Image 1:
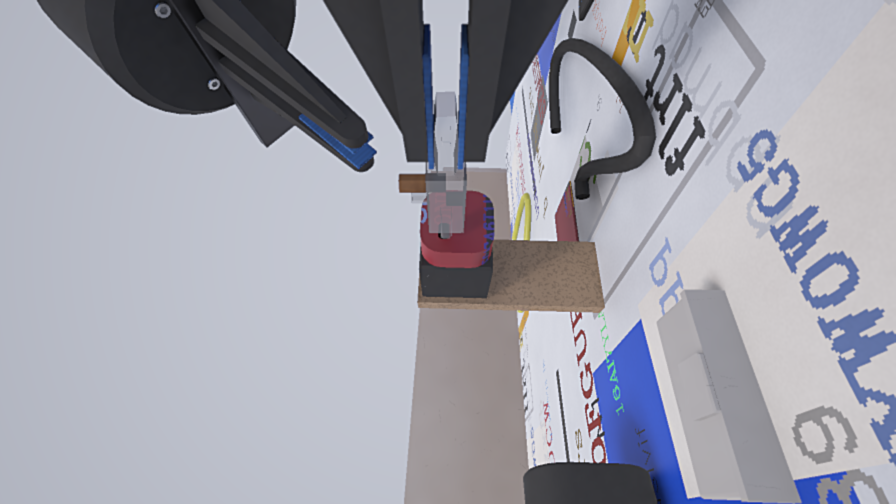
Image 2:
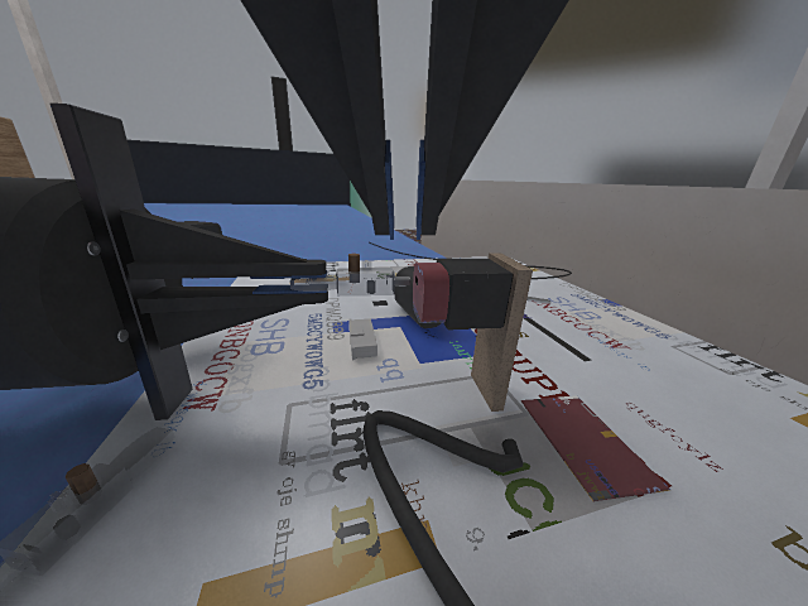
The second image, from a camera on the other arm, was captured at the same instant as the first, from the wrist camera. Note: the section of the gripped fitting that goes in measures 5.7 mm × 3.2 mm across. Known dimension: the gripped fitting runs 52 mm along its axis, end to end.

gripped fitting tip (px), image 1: [446, 231]
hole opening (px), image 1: [443, 230]
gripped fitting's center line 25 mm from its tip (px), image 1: [446, 183]
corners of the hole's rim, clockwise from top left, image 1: [438, 222], [449, 222], [449, 239], [437, 238]
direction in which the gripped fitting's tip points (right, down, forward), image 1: [0.00, 0.47, 0.88]
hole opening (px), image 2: [416, 280]
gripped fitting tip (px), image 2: [409, 280]
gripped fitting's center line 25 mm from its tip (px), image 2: [355, 281]
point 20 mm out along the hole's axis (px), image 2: [373, 281]
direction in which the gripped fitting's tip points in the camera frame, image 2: [0.99, -0.02, 0.15]
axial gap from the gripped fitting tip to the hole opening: 3 mm
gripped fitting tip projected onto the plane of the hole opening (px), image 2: [415, 280]
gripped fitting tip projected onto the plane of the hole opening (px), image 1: [446, 235]
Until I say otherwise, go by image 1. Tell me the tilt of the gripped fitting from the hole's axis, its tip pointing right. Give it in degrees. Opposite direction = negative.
0
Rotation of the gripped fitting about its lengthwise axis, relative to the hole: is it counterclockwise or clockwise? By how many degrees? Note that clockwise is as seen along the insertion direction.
3° counterclockwise
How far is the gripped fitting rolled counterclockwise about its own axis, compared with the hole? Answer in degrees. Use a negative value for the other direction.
3
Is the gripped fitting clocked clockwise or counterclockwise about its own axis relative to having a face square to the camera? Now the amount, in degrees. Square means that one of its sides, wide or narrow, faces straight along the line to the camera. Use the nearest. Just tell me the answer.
1° counterclockwise
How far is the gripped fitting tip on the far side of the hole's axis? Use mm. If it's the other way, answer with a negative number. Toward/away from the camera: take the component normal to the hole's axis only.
-2
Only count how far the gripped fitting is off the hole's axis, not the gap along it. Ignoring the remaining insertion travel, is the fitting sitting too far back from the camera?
No.
